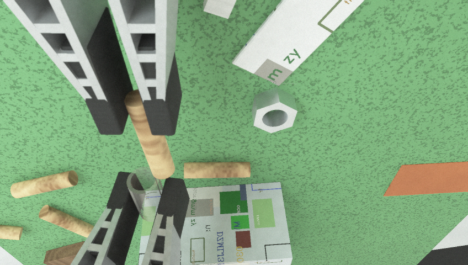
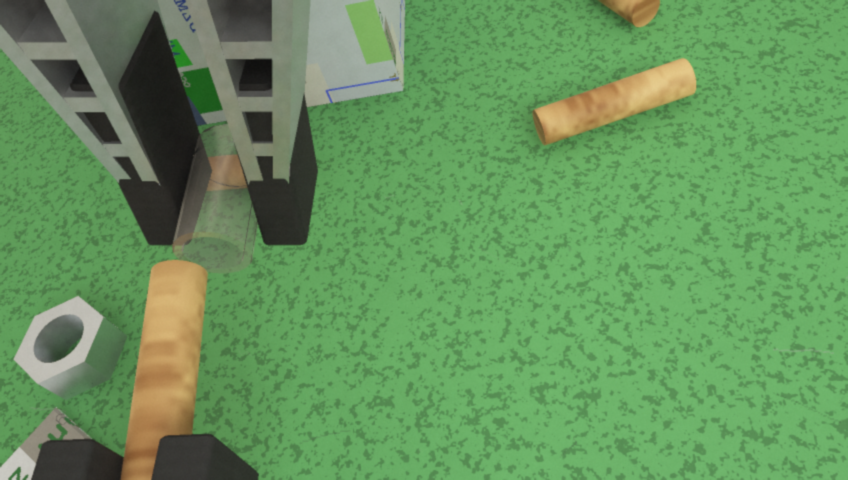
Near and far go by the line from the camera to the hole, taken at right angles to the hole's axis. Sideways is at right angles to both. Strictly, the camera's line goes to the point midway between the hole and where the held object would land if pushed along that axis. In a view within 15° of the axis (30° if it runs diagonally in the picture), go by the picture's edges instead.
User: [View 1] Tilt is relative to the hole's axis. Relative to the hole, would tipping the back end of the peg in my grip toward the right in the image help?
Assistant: Yes
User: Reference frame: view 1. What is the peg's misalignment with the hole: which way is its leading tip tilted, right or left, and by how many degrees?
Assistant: Right, 1.8 degrees
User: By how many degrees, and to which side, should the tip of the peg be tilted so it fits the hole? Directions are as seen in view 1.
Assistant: 1.8° to the left
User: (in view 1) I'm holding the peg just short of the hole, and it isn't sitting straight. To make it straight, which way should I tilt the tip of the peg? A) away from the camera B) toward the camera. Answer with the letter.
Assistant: A
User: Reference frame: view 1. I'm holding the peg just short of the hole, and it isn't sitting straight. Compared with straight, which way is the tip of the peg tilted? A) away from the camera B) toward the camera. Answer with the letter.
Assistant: B
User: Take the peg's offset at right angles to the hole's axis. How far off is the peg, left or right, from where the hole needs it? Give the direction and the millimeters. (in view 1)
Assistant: 8.8 mm right
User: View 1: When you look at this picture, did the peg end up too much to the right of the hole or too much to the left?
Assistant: right
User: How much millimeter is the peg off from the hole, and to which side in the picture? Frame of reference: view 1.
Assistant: 8.8 mm to the right
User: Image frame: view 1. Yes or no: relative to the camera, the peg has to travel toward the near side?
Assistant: Yes
